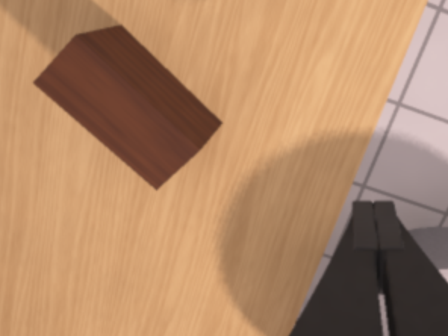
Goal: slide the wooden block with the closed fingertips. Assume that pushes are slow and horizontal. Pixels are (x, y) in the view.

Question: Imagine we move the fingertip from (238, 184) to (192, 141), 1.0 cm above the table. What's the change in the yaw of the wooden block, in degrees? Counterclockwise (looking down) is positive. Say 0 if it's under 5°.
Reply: 0
